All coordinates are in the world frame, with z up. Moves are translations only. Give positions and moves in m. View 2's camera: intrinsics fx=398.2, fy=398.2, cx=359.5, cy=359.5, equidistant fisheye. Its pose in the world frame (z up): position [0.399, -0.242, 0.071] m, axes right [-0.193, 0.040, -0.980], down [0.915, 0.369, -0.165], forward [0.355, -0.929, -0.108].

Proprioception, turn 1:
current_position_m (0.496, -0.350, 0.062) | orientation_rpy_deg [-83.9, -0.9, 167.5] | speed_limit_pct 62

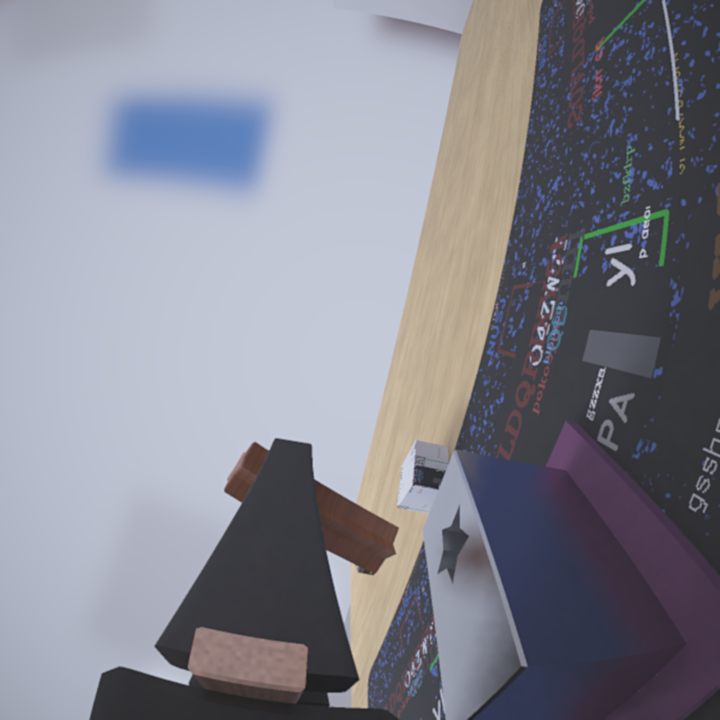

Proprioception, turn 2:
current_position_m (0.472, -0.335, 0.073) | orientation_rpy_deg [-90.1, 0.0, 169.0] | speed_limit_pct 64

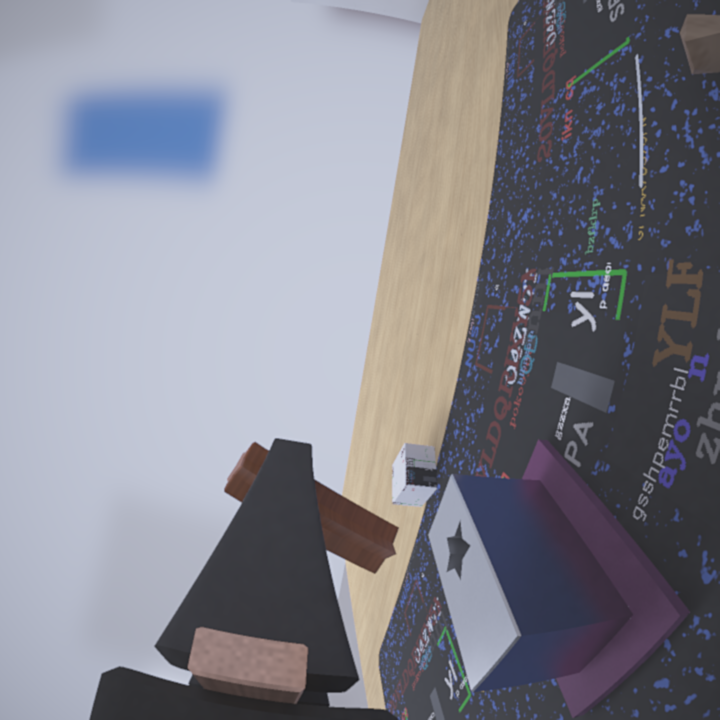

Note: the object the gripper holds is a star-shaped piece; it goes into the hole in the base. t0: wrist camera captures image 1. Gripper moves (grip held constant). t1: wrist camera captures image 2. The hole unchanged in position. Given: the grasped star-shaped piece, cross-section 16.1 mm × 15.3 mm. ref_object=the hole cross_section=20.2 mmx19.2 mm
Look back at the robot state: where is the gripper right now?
(0.472, -0.335, 0.073)
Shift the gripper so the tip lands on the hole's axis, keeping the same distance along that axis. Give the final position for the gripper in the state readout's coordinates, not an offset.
(0.472, -0.336, 0.073)
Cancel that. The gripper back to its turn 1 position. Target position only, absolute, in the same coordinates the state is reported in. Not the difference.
(0.496, -0.350, 0.062)
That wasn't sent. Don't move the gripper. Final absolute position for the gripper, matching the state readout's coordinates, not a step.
(0.472, -0.335, 0.073)
